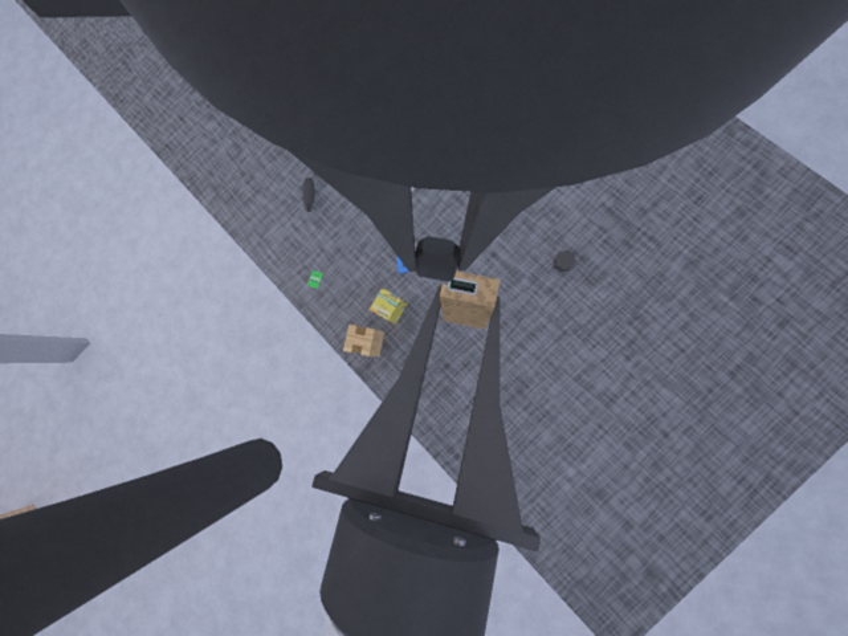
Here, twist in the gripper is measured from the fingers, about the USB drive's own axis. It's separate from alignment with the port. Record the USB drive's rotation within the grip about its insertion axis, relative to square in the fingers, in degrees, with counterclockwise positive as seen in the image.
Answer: -12°
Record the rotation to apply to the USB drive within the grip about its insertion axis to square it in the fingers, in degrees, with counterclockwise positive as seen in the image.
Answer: +12°
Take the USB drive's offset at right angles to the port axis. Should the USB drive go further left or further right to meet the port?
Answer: right
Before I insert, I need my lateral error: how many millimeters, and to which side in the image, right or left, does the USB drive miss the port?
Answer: 12.4 mm, left
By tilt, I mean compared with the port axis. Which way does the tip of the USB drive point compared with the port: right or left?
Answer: Left
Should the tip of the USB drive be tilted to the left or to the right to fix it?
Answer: The tip should be tilted to the right.
